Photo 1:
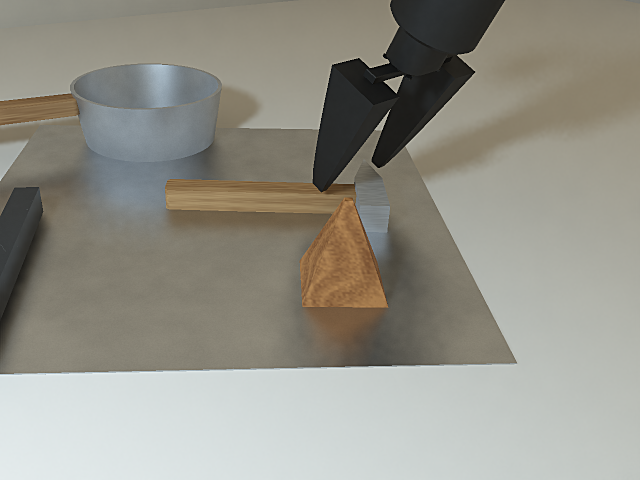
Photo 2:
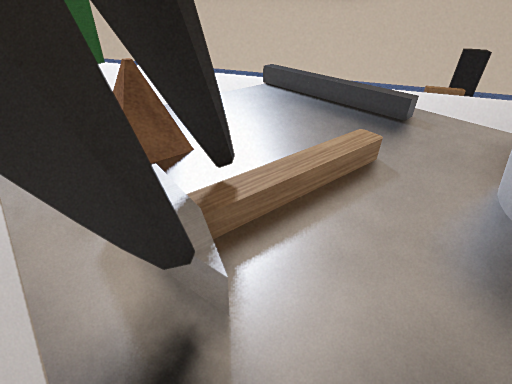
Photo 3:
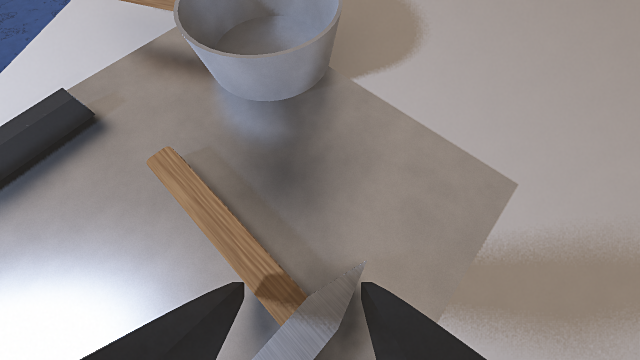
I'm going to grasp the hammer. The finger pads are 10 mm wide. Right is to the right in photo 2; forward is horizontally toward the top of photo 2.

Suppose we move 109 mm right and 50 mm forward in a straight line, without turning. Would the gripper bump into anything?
Yes
